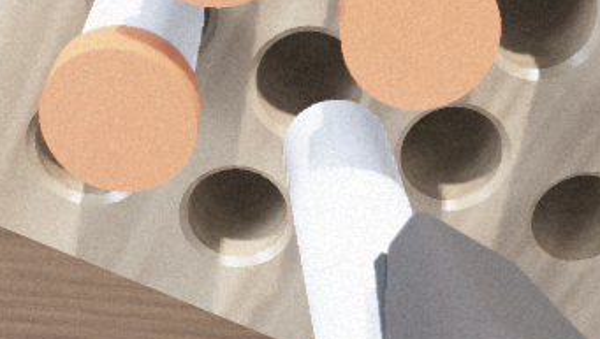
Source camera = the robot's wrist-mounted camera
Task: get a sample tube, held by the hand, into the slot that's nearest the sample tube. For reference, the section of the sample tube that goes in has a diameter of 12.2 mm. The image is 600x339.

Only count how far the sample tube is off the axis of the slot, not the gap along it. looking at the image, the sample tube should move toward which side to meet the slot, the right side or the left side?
the left side
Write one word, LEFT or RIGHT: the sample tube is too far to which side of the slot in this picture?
RIGHT
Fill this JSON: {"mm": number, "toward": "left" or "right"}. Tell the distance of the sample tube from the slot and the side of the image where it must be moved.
{"mm": 2.5, "toward": "left"}
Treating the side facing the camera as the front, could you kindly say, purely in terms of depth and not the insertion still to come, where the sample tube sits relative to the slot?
Behind it
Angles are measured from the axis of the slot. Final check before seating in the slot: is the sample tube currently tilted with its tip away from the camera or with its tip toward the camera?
It is tilted with its tip 3° toward the camera.
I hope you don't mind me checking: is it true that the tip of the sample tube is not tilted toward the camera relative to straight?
No
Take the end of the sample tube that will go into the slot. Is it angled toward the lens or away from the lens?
Toward the lens
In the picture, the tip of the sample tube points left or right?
left
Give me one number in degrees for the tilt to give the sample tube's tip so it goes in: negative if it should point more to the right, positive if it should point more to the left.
-5°
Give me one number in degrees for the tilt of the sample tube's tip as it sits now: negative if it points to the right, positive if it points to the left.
+5°
